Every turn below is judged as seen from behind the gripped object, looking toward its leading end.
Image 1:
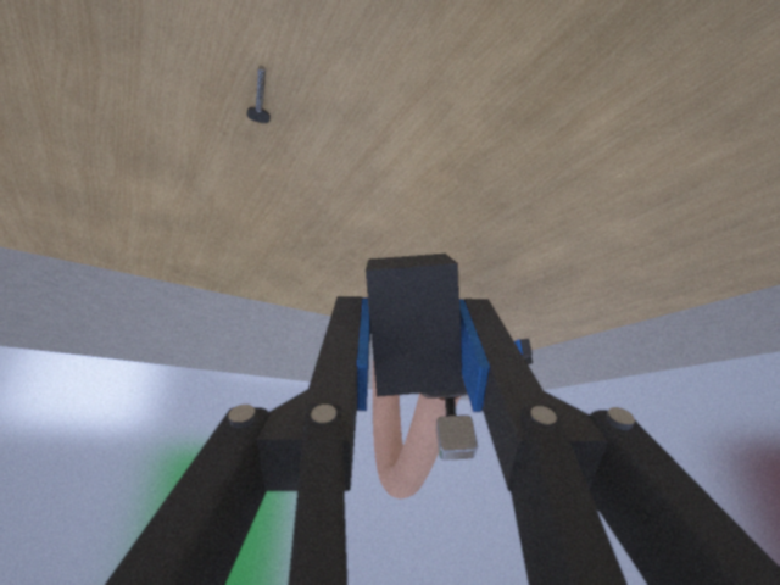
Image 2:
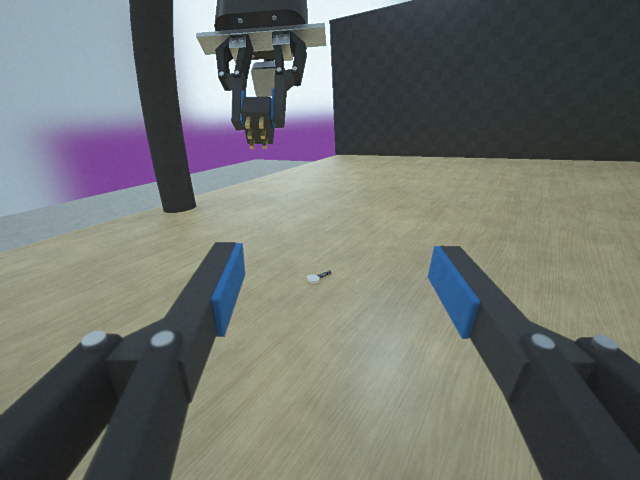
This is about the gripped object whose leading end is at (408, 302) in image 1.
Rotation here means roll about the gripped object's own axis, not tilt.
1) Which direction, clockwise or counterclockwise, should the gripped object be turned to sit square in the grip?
Clockwise
